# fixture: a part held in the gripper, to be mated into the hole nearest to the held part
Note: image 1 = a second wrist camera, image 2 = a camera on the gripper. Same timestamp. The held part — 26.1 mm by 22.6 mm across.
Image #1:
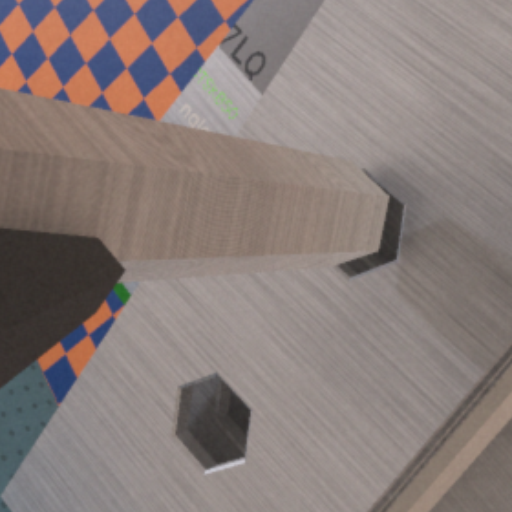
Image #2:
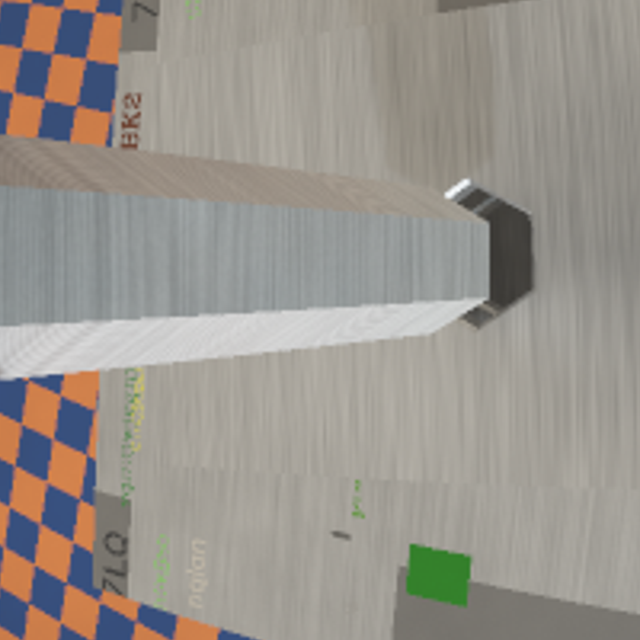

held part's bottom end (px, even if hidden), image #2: (433, 260)
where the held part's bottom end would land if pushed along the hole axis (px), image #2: (457, 260)
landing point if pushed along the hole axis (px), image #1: (360, 213)
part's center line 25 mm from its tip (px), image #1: (294, 211)
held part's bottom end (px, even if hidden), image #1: (341, 214)
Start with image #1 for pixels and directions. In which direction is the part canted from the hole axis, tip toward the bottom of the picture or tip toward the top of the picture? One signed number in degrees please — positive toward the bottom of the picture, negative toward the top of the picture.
+2
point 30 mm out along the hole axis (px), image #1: (299, 227)
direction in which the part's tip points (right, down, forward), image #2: [0.57, 0.01, 0.82]
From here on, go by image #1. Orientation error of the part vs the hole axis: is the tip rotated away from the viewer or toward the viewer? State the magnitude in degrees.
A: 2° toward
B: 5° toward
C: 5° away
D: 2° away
D
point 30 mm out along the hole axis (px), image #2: (400, 254)
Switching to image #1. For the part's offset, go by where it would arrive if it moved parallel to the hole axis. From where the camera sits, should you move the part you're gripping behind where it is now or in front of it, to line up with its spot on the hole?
Behind
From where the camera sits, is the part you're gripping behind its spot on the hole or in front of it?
In front
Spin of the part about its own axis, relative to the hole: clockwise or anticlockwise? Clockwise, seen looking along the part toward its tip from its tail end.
clockwise
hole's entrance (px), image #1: (356, 225)
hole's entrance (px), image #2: (471, 255)
